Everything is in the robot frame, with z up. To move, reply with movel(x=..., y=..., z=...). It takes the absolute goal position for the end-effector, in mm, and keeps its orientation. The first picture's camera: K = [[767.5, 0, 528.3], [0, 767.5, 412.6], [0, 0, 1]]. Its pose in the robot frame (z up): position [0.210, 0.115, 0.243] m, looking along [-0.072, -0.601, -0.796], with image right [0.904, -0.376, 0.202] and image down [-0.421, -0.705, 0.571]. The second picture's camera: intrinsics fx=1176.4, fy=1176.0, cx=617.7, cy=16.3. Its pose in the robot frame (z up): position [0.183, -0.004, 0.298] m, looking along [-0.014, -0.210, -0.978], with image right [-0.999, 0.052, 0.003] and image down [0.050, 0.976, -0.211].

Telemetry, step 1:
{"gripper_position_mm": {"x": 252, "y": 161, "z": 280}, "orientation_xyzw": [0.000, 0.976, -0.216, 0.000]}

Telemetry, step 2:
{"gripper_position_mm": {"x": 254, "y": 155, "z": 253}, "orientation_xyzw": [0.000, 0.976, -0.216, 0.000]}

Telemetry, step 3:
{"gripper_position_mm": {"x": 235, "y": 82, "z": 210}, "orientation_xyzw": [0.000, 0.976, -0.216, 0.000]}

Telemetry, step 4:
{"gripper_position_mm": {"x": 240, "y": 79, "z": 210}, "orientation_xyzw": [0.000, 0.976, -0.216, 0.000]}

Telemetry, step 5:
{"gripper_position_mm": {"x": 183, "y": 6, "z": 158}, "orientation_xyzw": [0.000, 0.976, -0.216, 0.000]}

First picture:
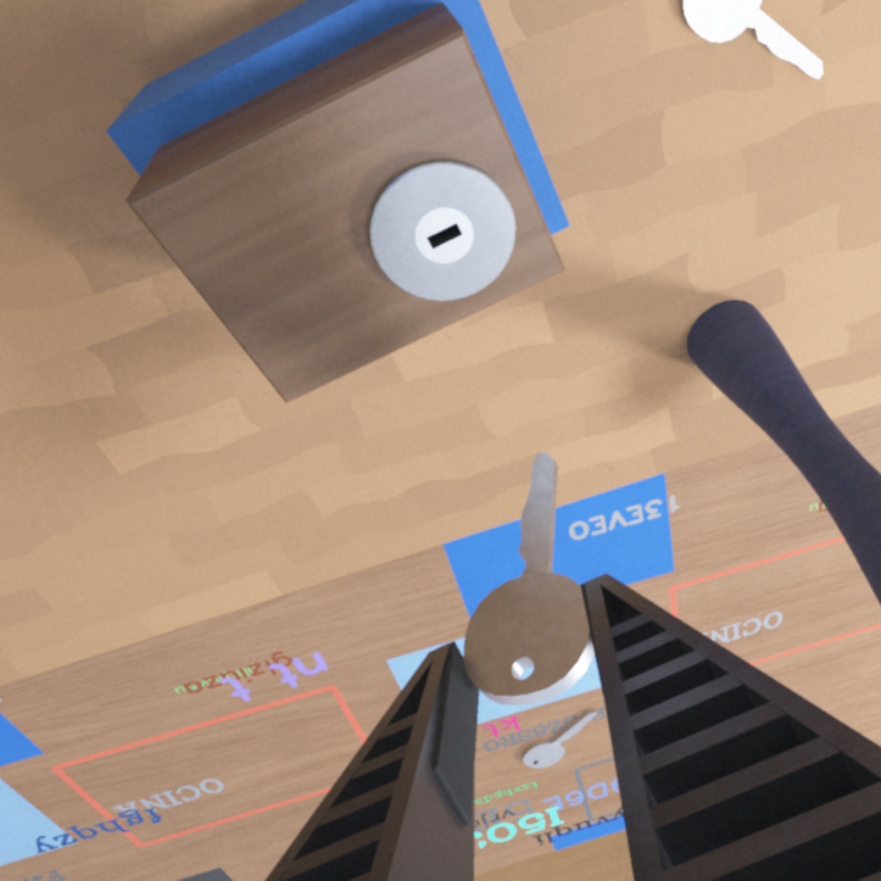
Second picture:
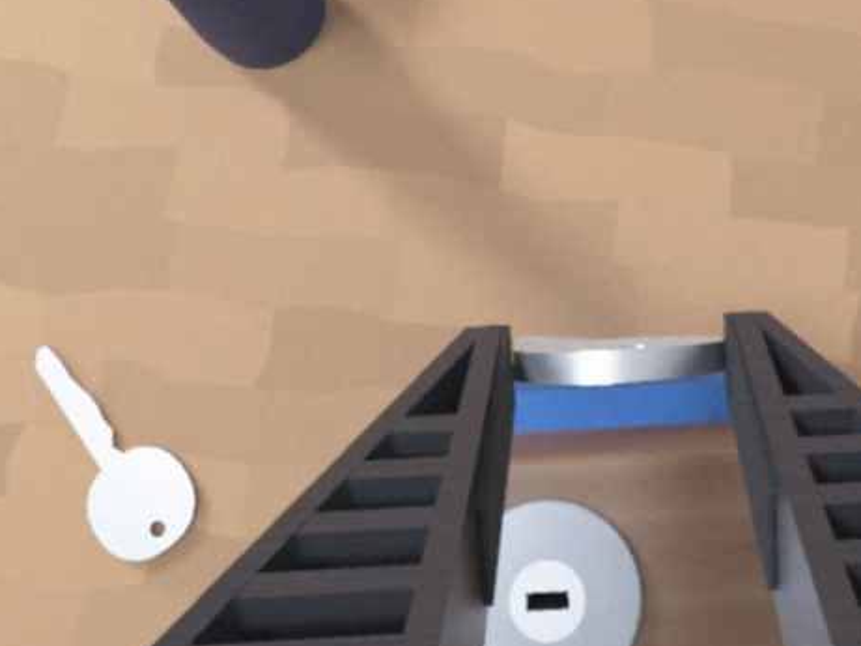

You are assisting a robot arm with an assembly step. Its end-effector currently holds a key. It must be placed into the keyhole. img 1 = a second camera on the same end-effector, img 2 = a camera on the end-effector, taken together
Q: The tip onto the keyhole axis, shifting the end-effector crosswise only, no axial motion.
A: movel(x=184, y=49, z=158)

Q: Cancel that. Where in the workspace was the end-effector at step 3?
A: {"x": 235, "y": 82, "z": 210}

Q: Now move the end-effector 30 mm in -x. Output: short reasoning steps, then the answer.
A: Now at {"x": 183, "y": 6, "z": 158}
Move by {"x": -30, "y": 0, "z": 0}
x: 183 - 30 = 153
y: 6 + 0 = 6
z: 158 + 0 = 158
Answer: movel(x=153, y=6, z=158)
